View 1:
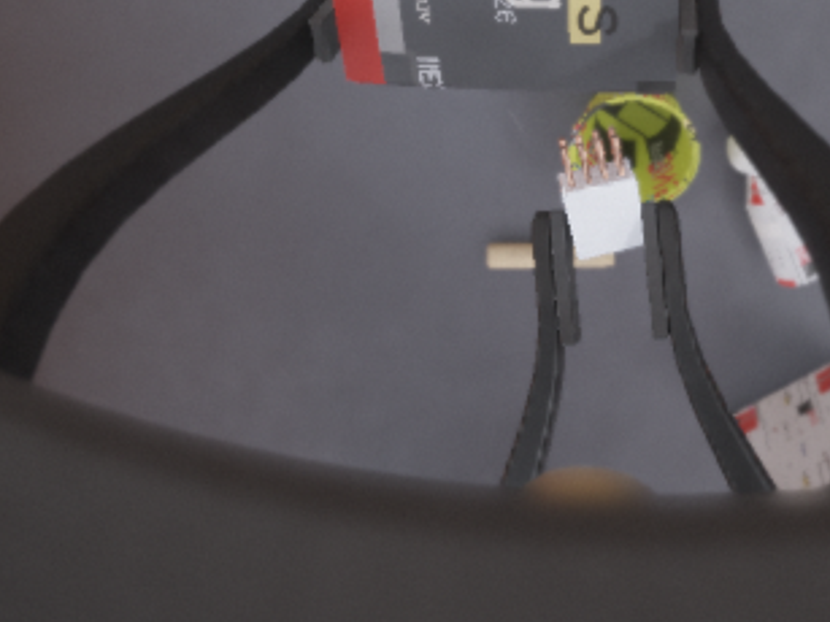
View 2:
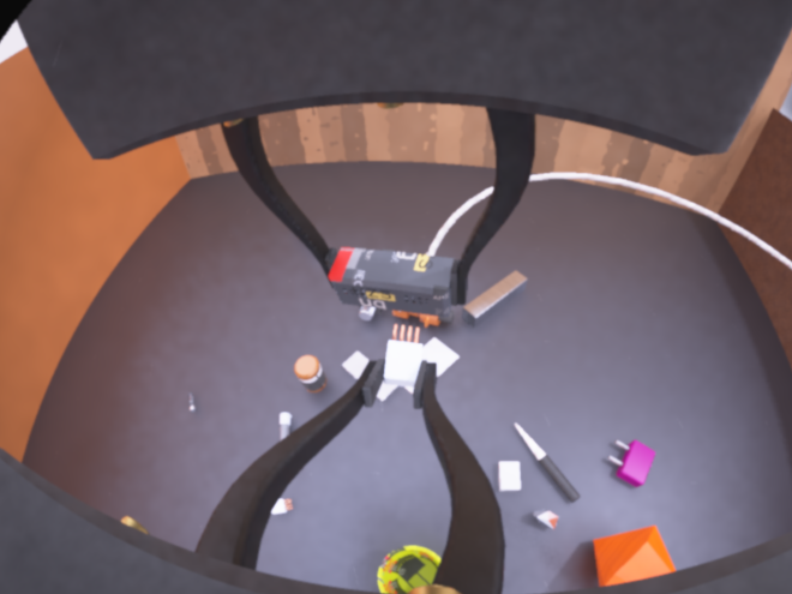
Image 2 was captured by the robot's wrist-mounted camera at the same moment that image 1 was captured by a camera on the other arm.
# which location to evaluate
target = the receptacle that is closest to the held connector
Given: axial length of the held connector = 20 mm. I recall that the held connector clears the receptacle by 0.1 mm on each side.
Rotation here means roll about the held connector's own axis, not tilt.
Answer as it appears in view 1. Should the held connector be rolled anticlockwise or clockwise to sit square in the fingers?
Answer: Clockwise

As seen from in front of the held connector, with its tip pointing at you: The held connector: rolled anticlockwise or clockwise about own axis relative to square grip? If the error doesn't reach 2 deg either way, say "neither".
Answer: Anticlockwise

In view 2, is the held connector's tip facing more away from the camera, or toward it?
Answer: Away

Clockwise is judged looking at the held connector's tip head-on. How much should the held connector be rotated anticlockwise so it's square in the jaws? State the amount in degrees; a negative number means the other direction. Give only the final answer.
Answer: -14

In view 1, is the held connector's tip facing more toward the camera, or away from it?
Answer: Toward
